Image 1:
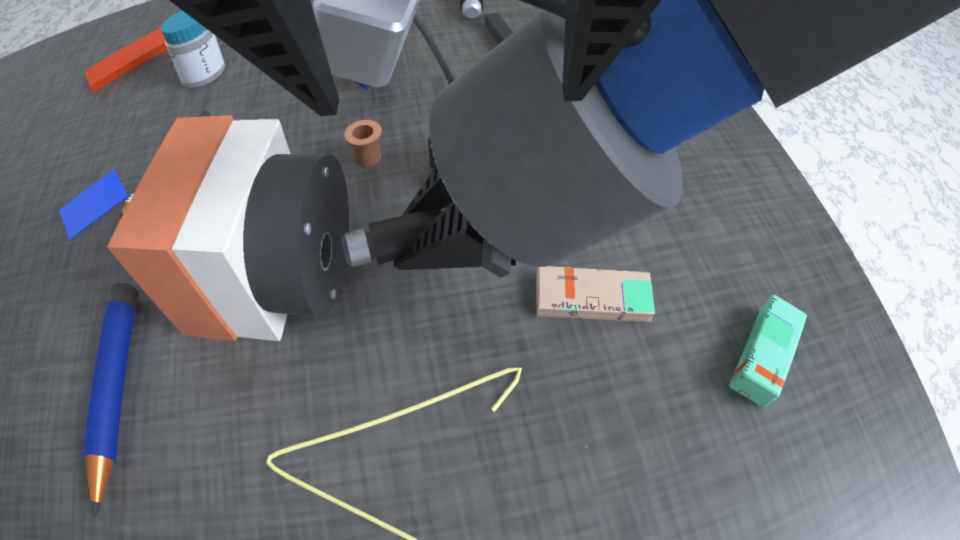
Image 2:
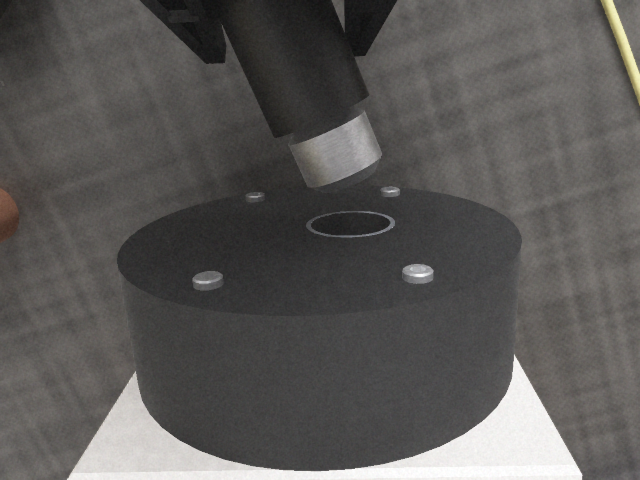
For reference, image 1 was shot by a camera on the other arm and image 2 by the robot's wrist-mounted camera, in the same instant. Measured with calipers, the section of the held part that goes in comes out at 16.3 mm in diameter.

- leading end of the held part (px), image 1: [344, 251]
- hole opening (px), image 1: [326, 251]
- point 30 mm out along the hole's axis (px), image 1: [386, 254]
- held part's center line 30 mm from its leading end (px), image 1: [405, 236]
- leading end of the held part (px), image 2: [349, 180]
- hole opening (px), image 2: [350, 223]
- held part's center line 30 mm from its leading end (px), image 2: [286, 36]
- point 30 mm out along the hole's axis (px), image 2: [345, 74]
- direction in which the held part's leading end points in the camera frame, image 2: [0.40, 0.87, 0.27]
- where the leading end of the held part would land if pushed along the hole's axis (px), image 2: [350, 224]
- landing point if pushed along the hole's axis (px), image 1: [325, 250]
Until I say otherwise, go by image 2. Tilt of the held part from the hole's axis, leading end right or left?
right
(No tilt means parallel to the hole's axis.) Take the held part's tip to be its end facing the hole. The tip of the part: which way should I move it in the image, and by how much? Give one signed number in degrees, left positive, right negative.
21°
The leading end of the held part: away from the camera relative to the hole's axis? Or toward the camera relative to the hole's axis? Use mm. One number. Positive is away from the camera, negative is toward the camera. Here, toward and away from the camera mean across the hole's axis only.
-1
